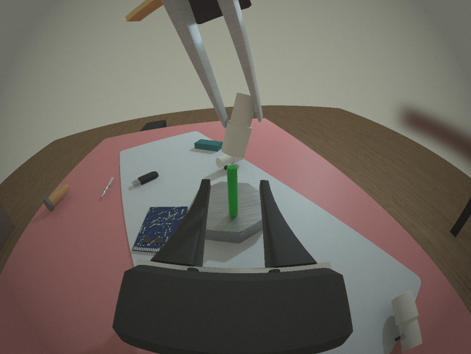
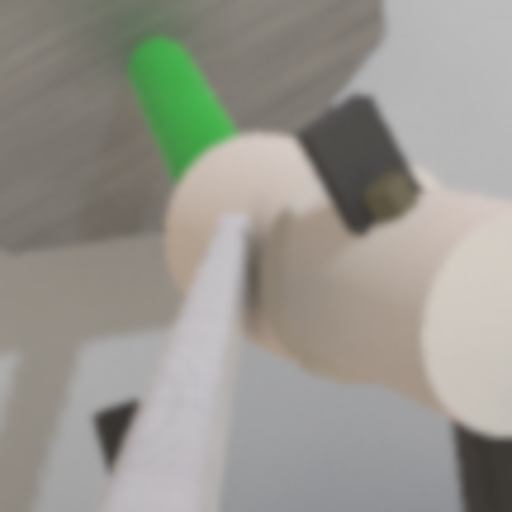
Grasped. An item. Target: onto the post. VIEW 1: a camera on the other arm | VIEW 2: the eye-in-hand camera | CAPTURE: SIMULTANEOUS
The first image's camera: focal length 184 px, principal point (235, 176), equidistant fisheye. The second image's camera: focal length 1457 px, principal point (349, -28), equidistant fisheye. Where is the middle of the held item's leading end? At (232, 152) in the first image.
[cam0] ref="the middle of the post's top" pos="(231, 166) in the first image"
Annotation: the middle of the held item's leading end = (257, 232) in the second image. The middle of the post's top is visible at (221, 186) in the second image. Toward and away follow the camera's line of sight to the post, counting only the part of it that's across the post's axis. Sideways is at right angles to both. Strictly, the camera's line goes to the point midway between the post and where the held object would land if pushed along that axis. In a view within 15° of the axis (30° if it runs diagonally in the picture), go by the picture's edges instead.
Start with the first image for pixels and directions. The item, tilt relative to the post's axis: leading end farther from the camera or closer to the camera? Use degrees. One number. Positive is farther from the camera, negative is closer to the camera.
-7

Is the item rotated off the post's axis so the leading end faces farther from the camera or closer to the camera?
closer

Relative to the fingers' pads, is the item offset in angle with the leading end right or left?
left

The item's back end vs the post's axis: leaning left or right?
right
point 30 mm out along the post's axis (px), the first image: (230, 132)
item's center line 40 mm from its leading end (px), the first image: (245, 104)
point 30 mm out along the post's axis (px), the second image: (279, 293)
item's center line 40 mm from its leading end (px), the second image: (471, 306)
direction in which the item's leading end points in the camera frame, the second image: [-0.45, 0.02, 0.89]
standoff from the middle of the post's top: 13.3 mm
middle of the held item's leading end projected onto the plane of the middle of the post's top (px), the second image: (233, 190)
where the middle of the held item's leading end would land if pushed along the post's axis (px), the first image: (233, 167)

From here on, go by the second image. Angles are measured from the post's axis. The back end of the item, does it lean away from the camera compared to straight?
No

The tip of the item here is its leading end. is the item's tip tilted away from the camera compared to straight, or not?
yes
